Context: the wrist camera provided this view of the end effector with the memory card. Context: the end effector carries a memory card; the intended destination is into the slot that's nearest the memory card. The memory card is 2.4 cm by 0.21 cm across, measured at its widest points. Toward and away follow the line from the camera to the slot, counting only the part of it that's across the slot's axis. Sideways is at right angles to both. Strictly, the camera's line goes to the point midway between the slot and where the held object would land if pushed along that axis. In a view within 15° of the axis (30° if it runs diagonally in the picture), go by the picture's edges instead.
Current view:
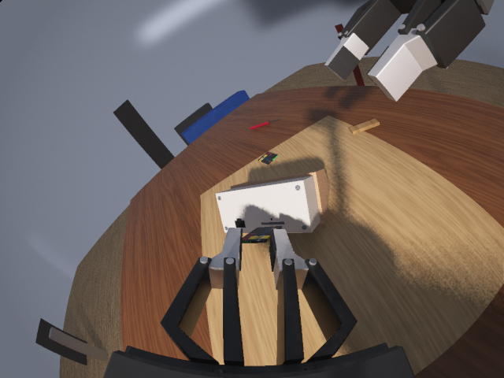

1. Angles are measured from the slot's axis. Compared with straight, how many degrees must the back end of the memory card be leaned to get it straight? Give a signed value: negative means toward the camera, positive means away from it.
+4°

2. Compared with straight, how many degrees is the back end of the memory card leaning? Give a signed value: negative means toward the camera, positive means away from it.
-4°

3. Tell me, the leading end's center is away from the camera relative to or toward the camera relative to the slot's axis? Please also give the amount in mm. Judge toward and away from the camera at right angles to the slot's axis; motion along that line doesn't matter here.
Toward, 1 mm

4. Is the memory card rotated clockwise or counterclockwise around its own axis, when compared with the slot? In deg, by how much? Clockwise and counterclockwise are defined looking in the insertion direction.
Counterclockwise, 1°

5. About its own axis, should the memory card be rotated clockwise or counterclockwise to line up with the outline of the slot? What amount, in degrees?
Clockwise, 1°

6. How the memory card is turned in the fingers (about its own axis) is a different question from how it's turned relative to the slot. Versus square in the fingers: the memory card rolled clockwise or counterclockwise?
Counterclockwise

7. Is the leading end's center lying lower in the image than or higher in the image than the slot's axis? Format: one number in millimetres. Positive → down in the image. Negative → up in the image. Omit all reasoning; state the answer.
2

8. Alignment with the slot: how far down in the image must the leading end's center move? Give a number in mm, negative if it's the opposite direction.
-2

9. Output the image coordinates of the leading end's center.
x=269, y=227

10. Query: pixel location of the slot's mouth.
x=272, y=223

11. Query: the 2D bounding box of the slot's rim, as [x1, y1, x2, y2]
[261, 221, 284, 224]

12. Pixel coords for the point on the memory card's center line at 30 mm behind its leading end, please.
x=252, y=241

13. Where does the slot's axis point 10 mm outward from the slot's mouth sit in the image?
x=267, y=227

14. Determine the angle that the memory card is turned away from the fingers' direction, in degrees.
33°

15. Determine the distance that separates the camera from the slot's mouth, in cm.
18.0 cm

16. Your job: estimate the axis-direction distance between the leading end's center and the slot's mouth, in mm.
9 mm

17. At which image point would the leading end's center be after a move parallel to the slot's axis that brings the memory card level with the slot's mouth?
x=274, y=224

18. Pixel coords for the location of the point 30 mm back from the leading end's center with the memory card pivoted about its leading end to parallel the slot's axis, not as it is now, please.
x=250, y=241

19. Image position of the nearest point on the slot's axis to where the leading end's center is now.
x=267, y=226
